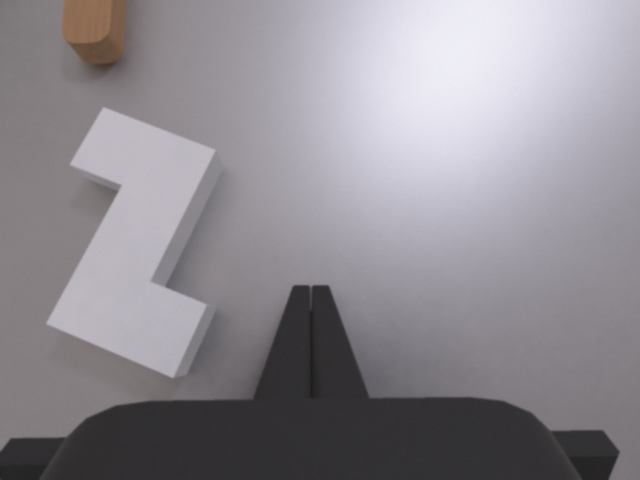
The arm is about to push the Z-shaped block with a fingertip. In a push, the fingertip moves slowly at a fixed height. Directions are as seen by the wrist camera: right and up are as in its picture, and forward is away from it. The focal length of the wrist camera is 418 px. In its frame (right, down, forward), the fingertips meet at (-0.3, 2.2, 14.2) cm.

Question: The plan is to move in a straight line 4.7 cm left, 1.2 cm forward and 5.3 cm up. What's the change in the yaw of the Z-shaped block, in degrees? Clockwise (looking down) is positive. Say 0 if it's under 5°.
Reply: -23
